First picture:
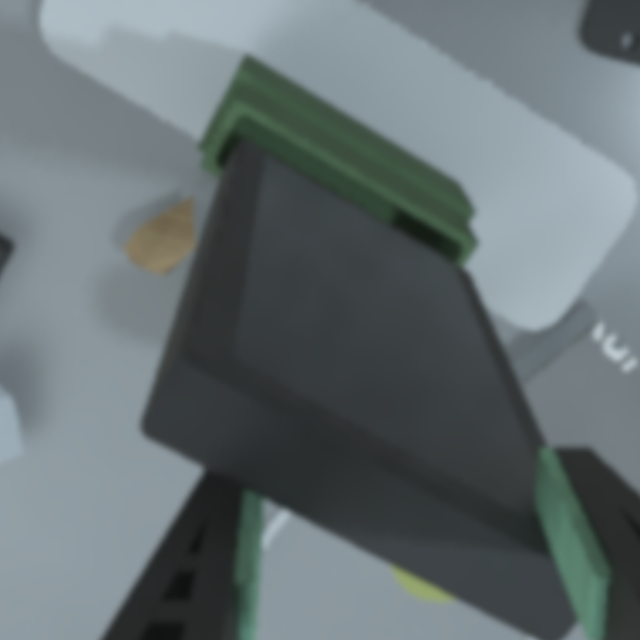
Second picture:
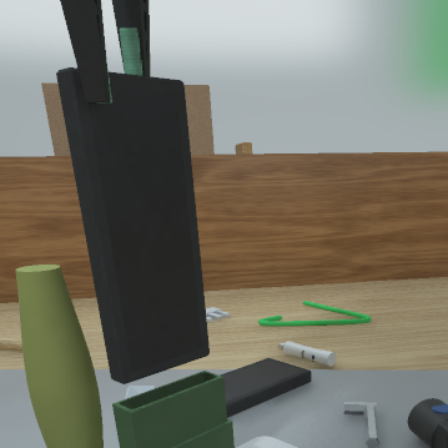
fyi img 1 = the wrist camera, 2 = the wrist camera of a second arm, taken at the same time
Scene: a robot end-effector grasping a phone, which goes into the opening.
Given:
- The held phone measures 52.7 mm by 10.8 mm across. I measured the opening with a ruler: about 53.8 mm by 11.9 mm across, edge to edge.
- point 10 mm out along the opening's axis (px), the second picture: [168, 370]
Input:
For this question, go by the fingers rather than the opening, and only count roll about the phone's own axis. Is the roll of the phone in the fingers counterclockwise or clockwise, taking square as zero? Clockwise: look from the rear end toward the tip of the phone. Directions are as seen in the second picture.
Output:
clockwise
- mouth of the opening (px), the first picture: [341, 206]
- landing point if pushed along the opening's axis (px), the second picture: [166, 389]
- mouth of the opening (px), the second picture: [171, 389]
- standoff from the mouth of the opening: 11.9 mm
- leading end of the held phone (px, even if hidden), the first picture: [346, 230]
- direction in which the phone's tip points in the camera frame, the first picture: [0.02, -0.46, 0.89]
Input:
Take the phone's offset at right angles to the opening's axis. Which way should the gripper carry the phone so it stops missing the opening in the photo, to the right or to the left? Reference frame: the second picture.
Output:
It should carry it to the right.
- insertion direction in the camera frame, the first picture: [0.01, -0.45, 0.89]
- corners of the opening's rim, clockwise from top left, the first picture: [239, 110], [467, 246], [436, 295], [211, 164]
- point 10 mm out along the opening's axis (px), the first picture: [342, 216]
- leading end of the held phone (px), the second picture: [163, 367]
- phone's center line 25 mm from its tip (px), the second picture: [156, 317]
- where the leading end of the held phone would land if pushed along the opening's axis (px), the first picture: [344, 216]
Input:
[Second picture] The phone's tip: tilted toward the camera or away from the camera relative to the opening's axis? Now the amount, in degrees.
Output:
0 degrees
